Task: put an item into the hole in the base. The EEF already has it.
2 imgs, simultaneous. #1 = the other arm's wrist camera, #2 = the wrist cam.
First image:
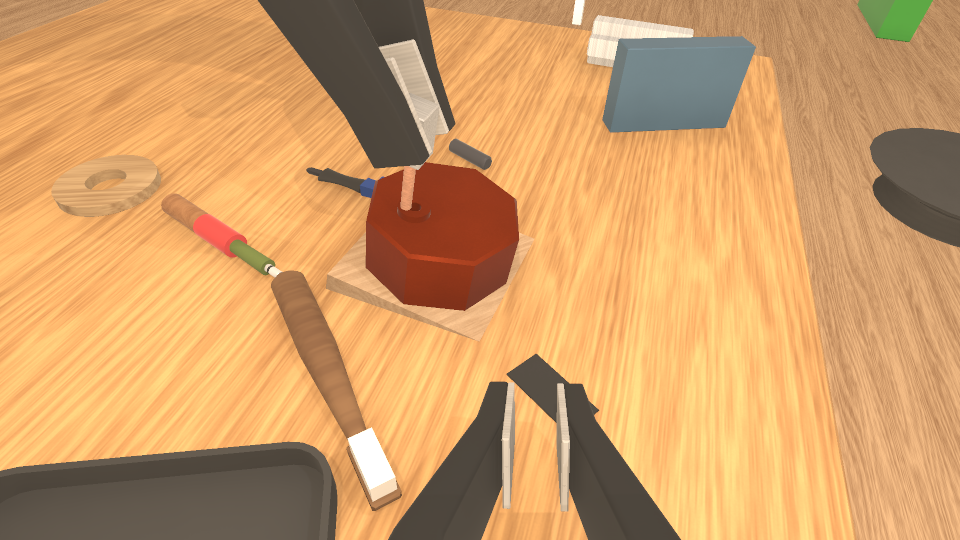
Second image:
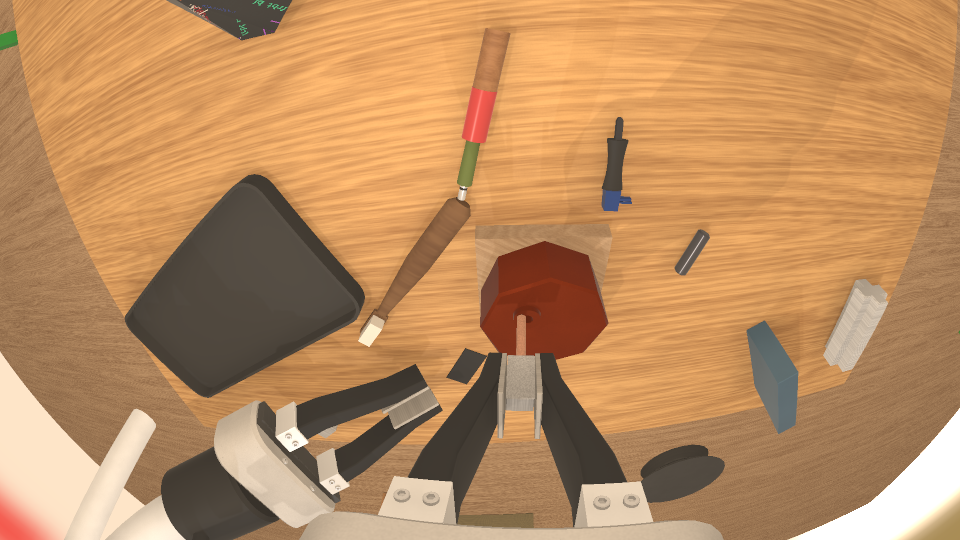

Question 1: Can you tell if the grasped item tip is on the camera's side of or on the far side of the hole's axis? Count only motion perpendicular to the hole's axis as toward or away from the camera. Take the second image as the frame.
camera's side

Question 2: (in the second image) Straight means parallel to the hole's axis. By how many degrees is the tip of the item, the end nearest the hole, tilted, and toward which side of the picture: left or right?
3° to the right

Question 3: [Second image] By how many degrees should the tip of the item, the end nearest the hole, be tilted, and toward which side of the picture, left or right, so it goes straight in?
3° to the left

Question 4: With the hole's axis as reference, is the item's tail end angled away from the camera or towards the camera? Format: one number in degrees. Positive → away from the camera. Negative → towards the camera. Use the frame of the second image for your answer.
2

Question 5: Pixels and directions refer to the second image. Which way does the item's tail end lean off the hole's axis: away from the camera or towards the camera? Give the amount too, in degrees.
2° away

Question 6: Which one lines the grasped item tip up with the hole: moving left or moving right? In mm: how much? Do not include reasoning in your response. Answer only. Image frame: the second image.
3 mm right

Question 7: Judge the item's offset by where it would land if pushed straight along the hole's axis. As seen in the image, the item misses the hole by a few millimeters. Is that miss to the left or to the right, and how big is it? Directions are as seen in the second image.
To the left, 3 mm
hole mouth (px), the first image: [414, 206]
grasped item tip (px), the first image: [405, 207]
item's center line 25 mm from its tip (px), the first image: [410, 164]
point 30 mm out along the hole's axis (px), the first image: [419, 151]
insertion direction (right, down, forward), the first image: [-0.16, 0.68, 0.71]
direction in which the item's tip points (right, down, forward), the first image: [-0.18, 0.63, 0.75]
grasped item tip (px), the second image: [521, 316]
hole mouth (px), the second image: [527, 319]
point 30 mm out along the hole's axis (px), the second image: [530, 364]
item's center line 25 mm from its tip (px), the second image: [521, 355]
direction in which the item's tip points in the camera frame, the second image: [0.08, -0.70, 0.71]
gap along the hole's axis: 0 mm
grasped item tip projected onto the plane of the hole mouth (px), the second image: [521, 316]
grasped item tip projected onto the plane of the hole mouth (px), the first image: [405, 207]

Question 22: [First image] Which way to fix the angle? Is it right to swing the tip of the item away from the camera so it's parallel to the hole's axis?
no

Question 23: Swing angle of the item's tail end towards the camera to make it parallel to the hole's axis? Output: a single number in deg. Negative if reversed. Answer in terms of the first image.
-4
